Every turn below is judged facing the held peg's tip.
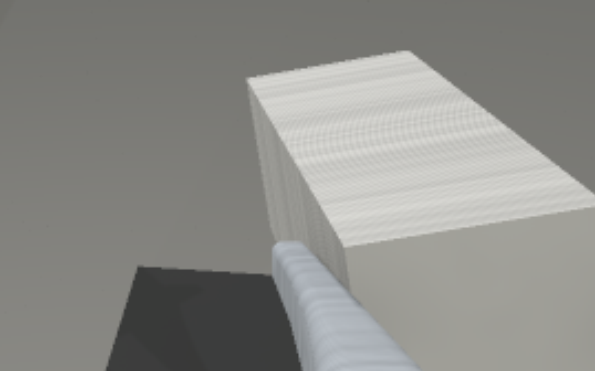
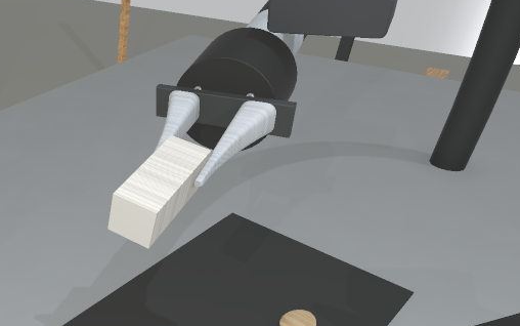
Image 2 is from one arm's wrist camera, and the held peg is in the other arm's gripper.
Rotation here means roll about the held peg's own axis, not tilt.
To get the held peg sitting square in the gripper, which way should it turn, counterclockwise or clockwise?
Counterclockwise
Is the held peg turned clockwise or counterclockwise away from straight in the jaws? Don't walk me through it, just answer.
Clockwise
